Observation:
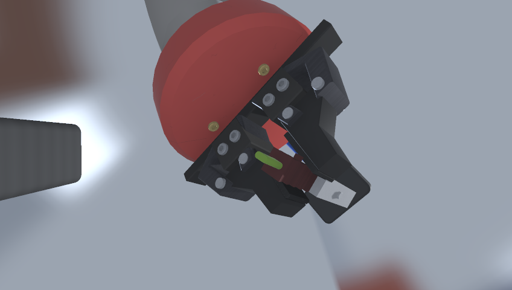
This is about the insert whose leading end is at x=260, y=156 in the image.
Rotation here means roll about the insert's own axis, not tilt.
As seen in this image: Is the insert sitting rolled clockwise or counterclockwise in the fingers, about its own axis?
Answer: Counterclockwise

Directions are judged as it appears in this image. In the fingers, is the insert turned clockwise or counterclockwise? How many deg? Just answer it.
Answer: 20° counterclockwise

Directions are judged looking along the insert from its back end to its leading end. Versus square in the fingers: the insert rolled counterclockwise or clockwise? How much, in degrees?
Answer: 20° clockwise
